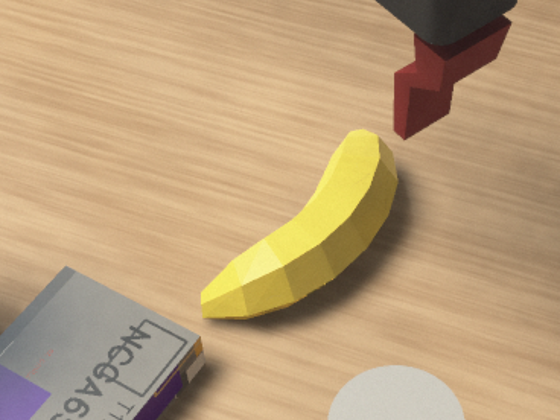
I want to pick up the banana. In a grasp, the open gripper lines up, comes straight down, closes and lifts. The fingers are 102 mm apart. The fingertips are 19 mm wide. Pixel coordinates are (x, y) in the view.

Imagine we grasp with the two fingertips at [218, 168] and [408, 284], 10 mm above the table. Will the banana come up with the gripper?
Yes.
